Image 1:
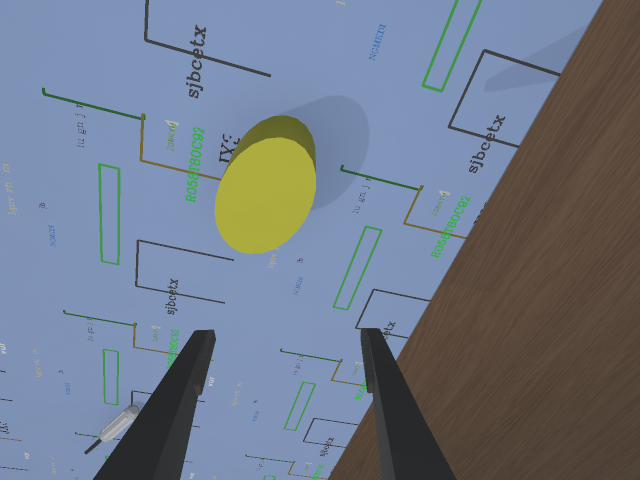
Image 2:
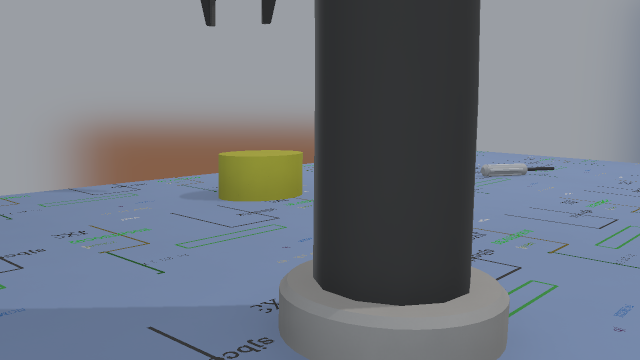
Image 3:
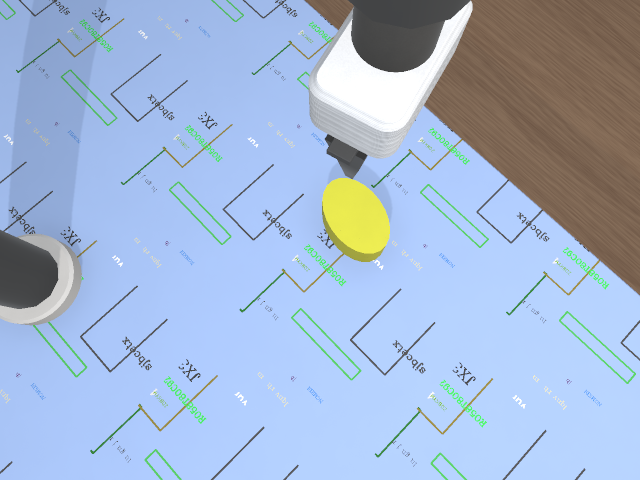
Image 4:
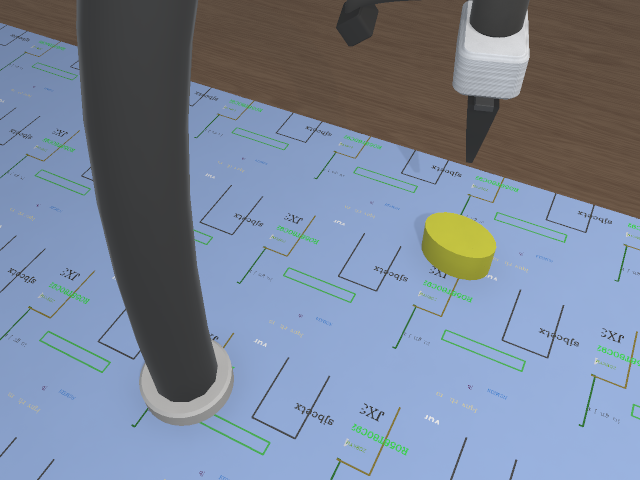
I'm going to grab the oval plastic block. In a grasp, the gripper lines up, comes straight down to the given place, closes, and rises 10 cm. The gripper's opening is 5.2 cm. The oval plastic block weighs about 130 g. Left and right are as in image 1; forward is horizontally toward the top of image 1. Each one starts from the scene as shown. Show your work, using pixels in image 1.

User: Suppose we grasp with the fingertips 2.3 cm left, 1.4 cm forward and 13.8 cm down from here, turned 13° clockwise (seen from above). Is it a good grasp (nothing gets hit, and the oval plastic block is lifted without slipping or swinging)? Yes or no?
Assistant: Open fingertips: (218, 142) and (302, 159)
Their height above the table: 1.6 cm
Way in: a finger hits the oval plastic block at (303, 179).
Answer: No

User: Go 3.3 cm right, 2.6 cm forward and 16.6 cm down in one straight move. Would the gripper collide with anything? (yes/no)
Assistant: Path of the gripper's tip: (288, 333) to (348, 116)
Height above the table: 15.4 cm to -1.1 cm
After 11.8 cm, a finger hits the oval plastic block at (288, 155).
Answer: yes
